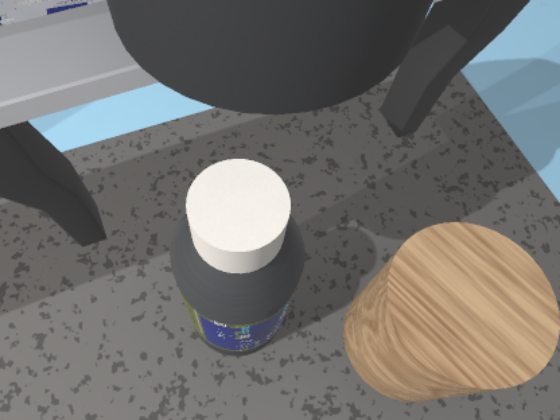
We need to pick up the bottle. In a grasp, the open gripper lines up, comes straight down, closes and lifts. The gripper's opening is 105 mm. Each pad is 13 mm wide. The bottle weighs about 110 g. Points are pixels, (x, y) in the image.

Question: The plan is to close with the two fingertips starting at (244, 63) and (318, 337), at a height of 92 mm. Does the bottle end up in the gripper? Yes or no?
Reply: No
